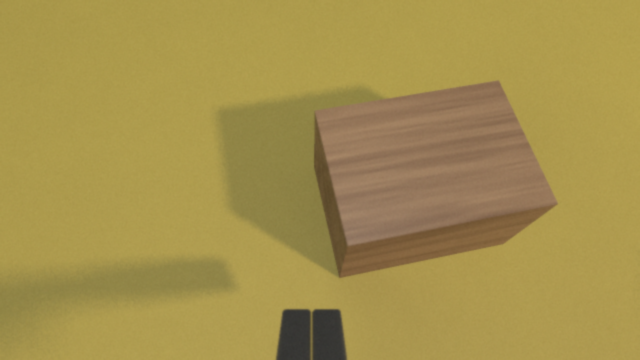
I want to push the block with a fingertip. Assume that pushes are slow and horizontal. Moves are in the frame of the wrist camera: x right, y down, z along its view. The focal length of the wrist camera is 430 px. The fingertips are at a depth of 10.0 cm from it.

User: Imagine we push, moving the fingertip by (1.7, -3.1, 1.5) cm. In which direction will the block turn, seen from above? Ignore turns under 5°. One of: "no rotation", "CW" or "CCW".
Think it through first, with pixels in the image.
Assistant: The push goes from (311, 324) to (375, 190).
In the image, it goes mostly up.
The center of mass is at (416, 182). Projected to the push's height, it's at (426, 162).
The push's line passes left of the center of mass.
Pushing up, left of the center of mass, turns it clockwise.
Answer: CW

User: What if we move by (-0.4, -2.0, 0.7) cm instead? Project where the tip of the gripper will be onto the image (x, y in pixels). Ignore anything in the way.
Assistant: (295, 235)

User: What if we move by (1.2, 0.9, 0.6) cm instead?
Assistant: (359, 353)
